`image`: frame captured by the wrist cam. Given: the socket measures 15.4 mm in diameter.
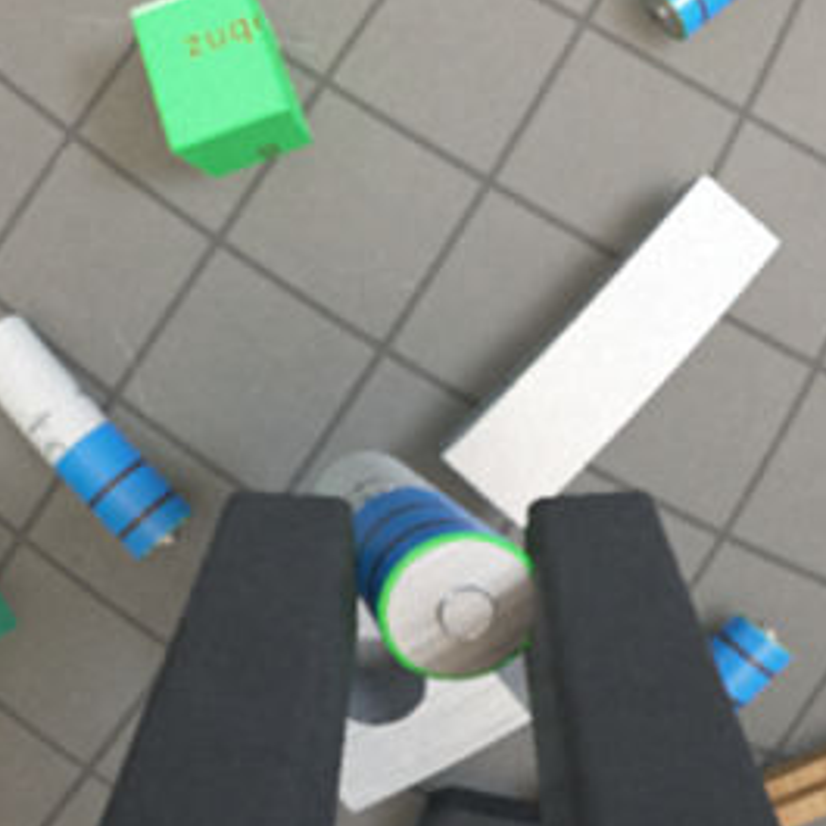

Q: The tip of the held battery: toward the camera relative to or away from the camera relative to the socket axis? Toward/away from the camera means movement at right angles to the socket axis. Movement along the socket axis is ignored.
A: toward
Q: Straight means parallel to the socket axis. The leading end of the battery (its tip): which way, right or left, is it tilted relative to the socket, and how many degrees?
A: Left, 13°
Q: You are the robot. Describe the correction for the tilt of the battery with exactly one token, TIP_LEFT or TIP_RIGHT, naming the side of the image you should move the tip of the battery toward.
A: TIP_RIGHT
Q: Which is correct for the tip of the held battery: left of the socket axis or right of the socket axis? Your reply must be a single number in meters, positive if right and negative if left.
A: -0.0072
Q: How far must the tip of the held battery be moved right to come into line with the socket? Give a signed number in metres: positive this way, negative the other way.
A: 0.0072
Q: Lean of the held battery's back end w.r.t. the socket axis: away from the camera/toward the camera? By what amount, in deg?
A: 3 degrees toward
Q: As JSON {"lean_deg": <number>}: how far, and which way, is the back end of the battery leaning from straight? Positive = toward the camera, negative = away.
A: {"lean_deg": 3}
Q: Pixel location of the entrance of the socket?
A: [374, 682]
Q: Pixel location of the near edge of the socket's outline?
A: [385, 638]
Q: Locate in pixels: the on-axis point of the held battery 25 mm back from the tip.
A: [404, 544]
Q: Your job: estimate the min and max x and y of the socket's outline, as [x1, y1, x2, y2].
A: [321, 637, 427, 725]
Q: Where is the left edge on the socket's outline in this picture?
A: [322, 670]
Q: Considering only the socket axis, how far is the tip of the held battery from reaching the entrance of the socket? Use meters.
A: 0.0083 m
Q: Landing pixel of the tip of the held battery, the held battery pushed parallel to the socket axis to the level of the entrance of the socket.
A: [371, 490]
